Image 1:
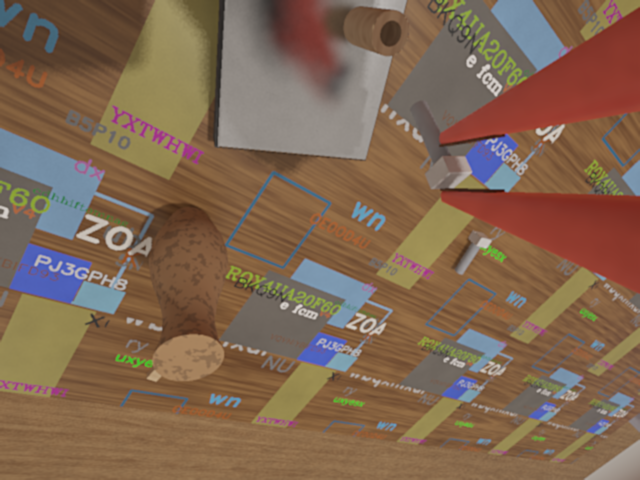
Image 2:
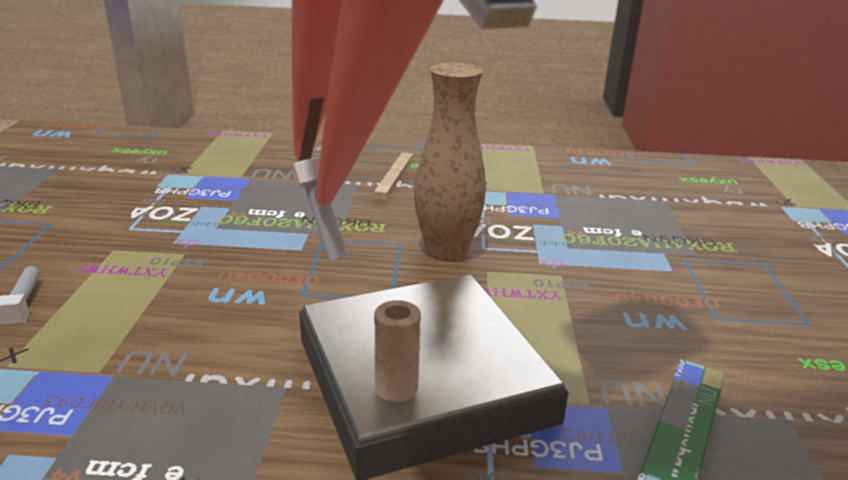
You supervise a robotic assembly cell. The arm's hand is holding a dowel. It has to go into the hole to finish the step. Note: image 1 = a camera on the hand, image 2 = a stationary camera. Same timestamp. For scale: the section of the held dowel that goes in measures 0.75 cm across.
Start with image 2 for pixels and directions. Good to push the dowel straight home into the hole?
Not yet. Tilt the dowel's tail end 17° right and 30° toward the camera, pivoting on its leading end. Move the dowel 22 mm right and 18 mm toward the camera. Then slide it straight in.
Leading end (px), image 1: (418, 106)
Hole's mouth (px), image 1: (390, 33)
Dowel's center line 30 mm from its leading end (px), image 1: (444, 165)
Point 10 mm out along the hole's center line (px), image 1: (401, 36)
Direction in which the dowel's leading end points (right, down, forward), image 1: [-0.26, -0.90, 0.34]
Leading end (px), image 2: (337, 258)
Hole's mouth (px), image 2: (397, 312)
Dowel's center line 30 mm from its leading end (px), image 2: (313, 181)
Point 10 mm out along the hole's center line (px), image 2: (397, 288)
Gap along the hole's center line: 12 mm
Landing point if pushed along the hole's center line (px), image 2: (338, 285)
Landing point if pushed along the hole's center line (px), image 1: (405, 99)
